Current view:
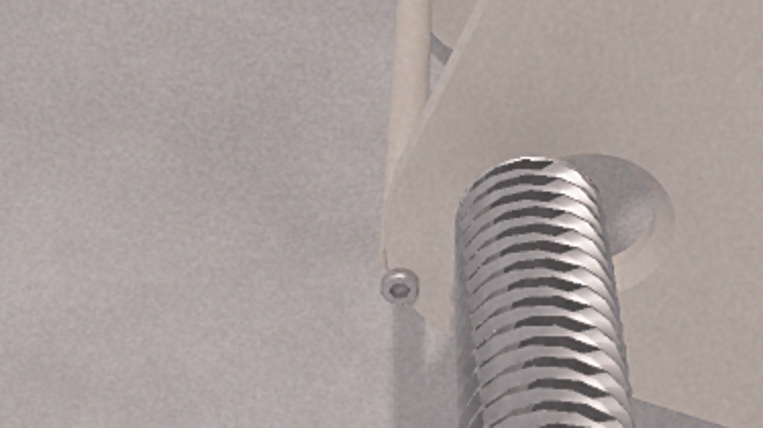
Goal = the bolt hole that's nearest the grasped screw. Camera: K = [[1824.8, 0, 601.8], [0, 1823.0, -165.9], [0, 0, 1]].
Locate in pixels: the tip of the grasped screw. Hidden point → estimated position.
(529, 215)
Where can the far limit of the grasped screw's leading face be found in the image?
(534, 272)
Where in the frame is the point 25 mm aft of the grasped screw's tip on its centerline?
(542, 370)
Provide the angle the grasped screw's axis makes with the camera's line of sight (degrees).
34.0°
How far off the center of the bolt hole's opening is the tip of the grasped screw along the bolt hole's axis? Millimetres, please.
8.5 mm
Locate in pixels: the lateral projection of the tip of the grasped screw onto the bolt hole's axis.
(590, 277)
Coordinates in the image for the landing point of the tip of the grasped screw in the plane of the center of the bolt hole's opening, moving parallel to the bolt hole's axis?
(527, 167)
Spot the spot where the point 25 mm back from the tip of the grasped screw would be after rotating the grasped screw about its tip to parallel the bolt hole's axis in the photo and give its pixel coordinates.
(538, 384)
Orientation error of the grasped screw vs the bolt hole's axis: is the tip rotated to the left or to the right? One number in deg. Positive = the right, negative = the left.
-1.1
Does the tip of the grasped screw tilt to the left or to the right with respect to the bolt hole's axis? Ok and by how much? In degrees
left, 1.1°
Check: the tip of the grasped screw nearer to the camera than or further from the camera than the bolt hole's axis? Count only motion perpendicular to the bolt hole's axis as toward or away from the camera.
nearer
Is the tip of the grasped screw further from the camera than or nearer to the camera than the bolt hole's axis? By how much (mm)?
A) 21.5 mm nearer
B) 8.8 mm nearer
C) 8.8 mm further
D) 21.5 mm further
B
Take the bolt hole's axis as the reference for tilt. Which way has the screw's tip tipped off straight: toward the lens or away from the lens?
Away from the lens, by 3.6°.
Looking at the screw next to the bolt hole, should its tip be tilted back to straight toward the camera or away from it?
Its tip should be tilted back toward the camera.
